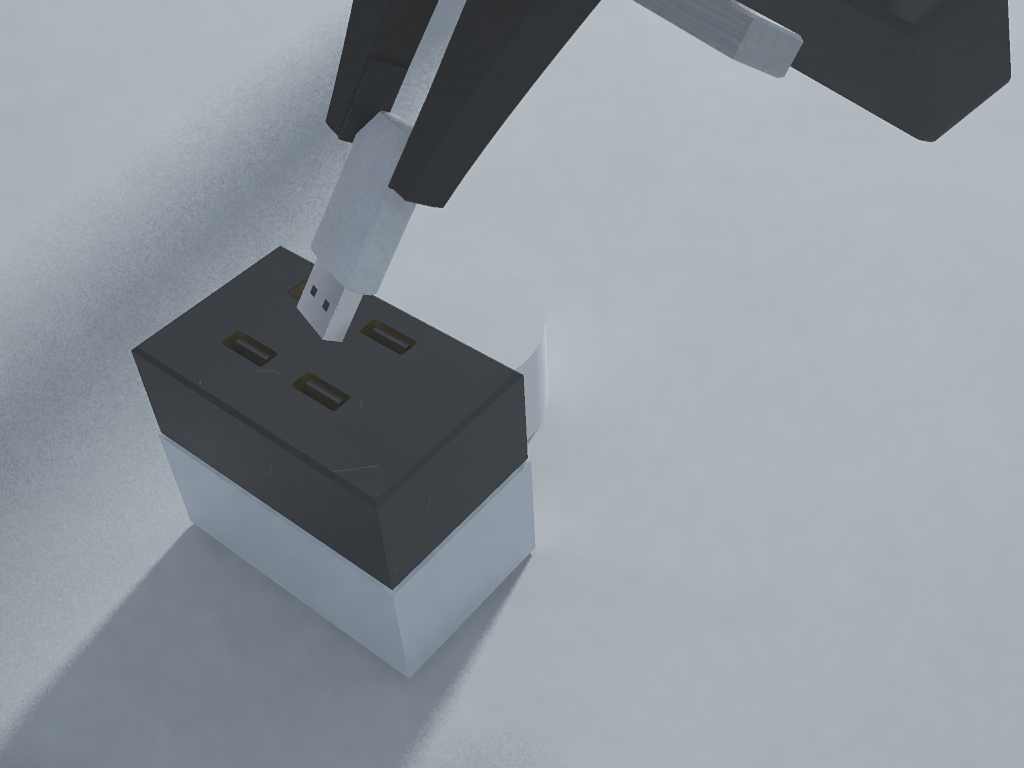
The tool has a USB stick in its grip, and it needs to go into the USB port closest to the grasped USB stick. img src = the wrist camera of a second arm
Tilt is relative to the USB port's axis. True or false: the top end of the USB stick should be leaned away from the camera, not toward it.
False
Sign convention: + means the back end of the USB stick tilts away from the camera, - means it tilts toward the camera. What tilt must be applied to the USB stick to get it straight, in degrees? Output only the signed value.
-14
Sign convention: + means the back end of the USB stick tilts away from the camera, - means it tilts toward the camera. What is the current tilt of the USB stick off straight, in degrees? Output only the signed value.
+14
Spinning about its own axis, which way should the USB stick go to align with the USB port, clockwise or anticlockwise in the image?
It should go anticlockwise.
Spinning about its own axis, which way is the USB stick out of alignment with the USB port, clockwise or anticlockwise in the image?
It's out clockwise.
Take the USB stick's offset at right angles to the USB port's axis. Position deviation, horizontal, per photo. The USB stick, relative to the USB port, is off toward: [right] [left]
Right
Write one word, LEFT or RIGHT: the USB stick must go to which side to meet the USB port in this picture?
LEFT
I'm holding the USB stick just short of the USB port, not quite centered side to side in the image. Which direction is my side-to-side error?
Rightward.
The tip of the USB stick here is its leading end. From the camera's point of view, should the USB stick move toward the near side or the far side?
Toward the far side.
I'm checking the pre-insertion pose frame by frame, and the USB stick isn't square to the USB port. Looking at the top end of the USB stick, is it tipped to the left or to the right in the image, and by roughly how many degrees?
To the right, about 32°
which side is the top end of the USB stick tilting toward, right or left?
right
